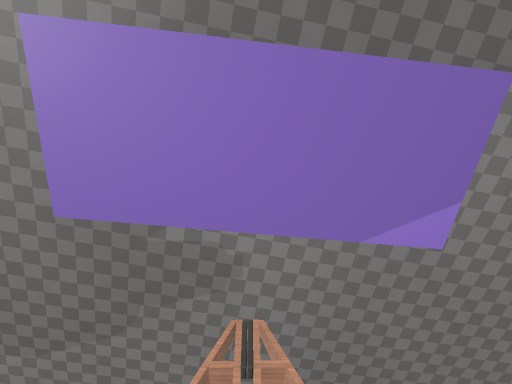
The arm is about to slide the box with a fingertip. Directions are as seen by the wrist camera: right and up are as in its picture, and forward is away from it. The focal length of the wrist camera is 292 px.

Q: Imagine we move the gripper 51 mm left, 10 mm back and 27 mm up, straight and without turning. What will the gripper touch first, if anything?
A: Nothing
